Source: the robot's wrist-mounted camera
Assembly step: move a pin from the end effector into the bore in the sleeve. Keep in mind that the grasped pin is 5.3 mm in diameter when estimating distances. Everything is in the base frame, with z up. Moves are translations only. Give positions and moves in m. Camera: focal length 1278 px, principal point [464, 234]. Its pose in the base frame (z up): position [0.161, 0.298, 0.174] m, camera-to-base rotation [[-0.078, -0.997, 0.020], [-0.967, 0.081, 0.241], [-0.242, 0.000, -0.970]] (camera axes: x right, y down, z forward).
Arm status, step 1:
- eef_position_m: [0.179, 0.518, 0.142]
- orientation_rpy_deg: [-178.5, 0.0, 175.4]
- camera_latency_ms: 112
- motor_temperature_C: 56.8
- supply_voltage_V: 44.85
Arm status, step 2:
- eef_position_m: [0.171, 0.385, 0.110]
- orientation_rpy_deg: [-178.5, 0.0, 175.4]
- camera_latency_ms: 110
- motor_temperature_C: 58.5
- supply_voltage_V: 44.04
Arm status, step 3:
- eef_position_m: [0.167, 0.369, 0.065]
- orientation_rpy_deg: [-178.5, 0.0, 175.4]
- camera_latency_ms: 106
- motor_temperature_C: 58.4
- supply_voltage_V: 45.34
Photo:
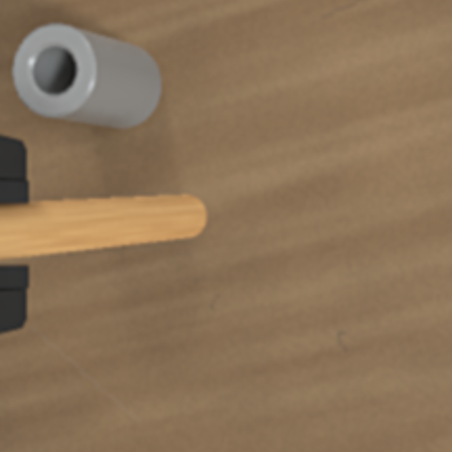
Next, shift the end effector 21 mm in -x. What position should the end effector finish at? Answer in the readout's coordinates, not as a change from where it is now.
[0.146, 0.369, 0.065]
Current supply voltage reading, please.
45.34 V
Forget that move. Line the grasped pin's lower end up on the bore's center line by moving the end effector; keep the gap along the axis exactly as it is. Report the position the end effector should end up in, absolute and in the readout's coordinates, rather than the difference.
[0.189, 0.392, 0.065]
